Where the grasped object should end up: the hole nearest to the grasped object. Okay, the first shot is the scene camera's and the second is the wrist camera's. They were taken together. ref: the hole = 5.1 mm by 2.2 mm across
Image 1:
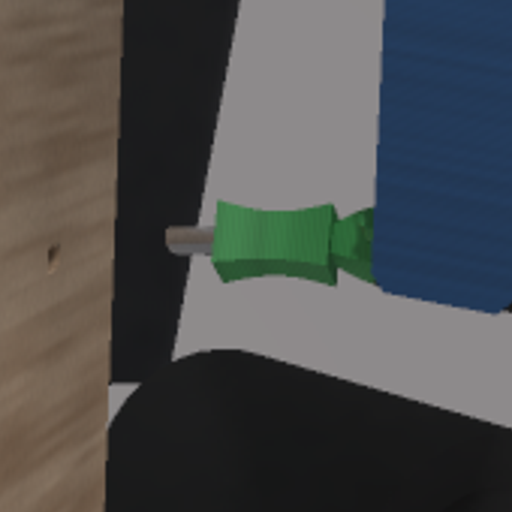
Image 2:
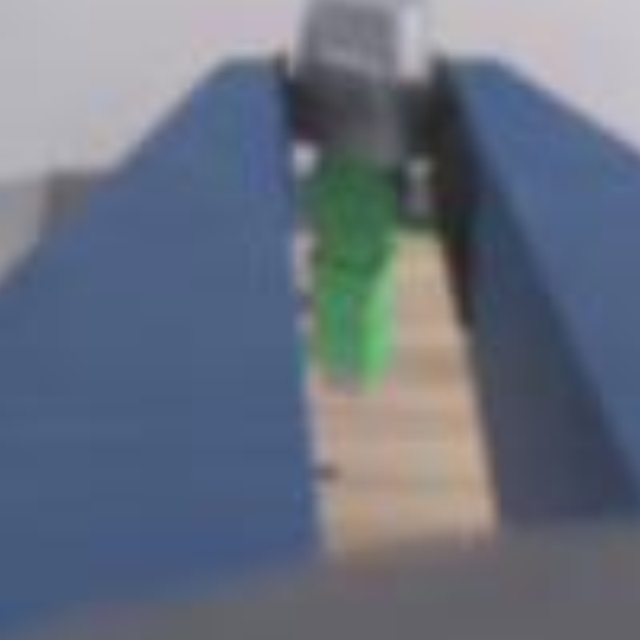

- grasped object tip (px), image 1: [169, 240]
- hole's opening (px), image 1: [54, 257]
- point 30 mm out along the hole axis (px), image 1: [374, 274]
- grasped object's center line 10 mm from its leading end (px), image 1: [277, 243]
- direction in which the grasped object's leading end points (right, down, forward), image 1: [-0.95, -0.06, 0.30]
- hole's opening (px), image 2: [310, 471]
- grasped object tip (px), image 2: [343, 390]
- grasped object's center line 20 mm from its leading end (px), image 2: [354, 204]
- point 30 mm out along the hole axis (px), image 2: [318, 199]
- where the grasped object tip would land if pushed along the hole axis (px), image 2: [339, 488]
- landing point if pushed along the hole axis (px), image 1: [48, 234]
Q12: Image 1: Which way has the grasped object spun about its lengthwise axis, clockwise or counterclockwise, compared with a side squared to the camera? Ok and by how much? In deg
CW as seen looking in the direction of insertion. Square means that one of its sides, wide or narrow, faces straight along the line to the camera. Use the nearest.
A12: Hard to tell from this view: somewhere between 34 deg clockwise and 5 deg clockwise. A closer look or another angle would help.
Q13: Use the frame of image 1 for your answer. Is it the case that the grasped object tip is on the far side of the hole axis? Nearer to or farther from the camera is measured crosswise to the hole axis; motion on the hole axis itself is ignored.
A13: no
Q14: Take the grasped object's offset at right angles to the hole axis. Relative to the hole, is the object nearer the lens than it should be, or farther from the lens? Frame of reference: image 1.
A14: Nearer
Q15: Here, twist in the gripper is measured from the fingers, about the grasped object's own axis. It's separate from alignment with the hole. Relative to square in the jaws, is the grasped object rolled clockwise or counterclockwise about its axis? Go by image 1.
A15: clockwise
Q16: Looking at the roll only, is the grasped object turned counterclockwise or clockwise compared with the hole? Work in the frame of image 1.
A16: clockwise
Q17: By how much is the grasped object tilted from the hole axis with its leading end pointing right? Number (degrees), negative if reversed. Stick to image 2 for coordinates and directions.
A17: -1
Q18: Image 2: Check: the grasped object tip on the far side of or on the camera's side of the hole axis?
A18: camera's side
